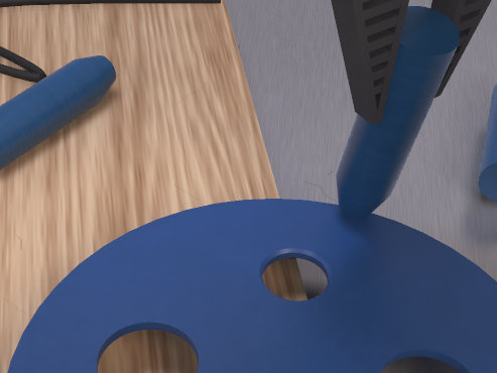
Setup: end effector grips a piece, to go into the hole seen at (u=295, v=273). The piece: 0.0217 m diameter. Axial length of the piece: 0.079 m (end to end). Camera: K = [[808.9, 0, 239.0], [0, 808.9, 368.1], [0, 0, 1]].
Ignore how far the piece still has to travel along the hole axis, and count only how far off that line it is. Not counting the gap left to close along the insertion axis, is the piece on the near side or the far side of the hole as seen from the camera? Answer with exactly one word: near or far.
far

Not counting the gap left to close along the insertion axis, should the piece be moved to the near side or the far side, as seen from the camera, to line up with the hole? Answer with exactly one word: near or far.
near

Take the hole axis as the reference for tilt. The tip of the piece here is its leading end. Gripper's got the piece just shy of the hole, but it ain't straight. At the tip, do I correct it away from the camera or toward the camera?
Toward

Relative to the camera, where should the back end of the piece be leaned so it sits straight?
Away from the camera

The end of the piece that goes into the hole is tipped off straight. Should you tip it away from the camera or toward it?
toward

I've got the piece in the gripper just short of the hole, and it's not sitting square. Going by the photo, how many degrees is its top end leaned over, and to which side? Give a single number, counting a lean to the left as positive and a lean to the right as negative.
-7.2°

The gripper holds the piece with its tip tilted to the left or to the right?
The tip is tilted to the left.

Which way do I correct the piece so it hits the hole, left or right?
left

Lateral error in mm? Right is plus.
17.7 mm

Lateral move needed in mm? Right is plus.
-17.7 mm
